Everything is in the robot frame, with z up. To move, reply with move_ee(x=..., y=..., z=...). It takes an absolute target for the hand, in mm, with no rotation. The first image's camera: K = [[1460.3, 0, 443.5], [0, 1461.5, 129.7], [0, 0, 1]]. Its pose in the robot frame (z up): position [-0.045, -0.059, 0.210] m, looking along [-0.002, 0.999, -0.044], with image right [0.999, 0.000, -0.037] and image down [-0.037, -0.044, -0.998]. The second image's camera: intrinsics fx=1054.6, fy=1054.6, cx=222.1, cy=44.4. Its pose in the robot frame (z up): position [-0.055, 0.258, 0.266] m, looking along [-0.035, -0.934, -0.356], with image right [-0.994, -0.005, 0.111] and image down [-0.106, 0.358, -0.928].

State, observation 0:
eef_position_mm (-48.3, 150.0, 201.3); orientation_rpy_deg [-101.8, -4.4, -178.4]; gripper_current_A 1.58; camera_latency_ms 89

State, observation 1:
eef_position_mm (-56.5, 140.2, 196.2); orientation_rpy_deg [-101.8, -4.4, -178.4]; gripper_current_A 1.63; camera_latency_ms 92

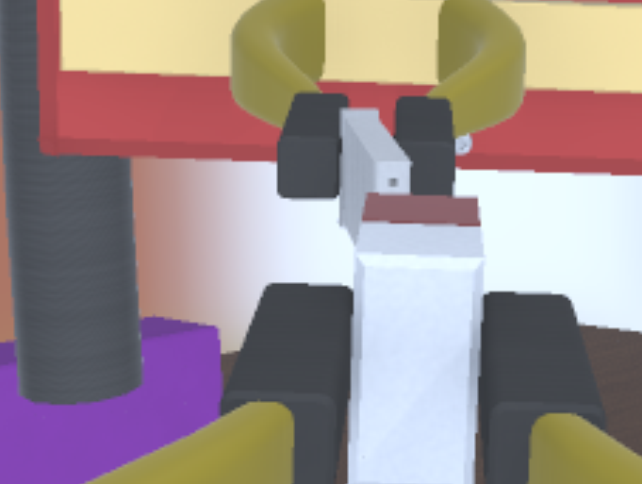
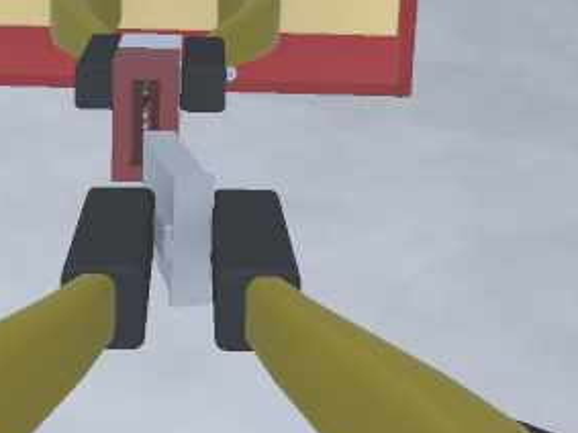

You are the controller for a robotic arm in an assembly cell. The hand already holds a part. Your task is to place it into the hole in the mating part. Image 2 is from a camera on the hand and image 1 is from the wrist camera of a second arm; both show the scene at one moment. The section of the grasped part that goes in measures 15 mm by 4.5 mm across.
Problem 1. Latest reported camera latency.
92 ms
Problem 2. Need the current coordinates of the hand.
(-56.5, 140.2, 196.2)
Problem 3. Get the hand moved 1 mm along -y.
move_ee(x=-56.5, y=139.2, z=196.2)
